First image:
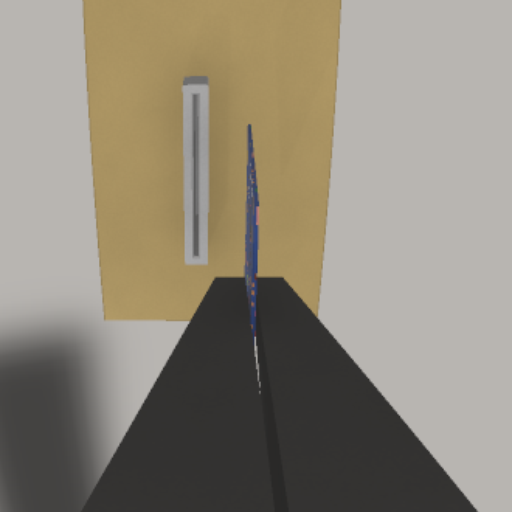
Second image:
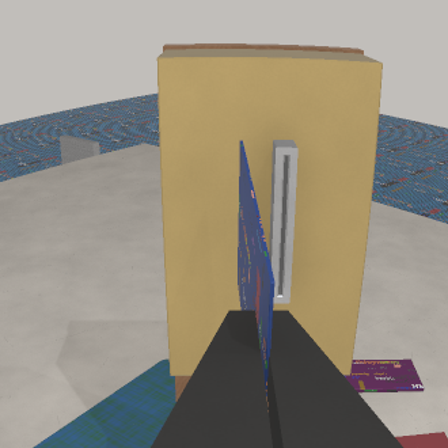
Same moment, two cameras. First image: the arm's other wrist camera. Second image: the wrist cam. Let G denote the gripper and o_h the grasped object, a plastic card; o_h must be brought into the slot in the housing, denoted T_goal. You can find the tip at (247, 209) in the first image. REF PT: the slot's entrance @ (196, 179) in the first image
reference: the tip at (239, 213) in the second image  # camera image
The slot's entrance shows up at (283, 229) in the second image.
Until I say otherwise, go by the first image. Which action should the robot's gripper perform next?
Swing the plastic card's tail end 2° to the right and 6° further from the camera, pivoting on its tip. Move the plastic card 16 mm to the left and 9 mm nearer to the camera. Then guide it straight in.
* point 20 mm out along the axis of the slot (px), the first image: (195, 204)
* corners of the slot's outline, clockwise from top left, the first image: (193, 97), (198, 97), (198, 254), (194, 254)
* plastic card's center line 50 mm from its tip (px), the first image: (249, 270)
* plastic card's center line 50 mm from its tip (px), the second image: (252, 294)
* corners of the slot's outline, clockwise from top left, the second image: (284, 158), (288, 158), (282, 294), (278, 294)
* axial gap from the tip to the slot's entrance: 6 mm
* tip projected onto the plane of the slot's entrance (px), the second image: (239, 208)
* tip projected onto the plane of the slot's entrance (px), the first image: (246, 202)

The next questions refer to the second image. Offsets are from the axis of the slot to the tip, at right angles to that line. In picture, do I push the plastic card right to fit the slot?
Yes

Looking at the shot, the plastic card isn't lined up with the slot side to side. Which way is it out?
Left
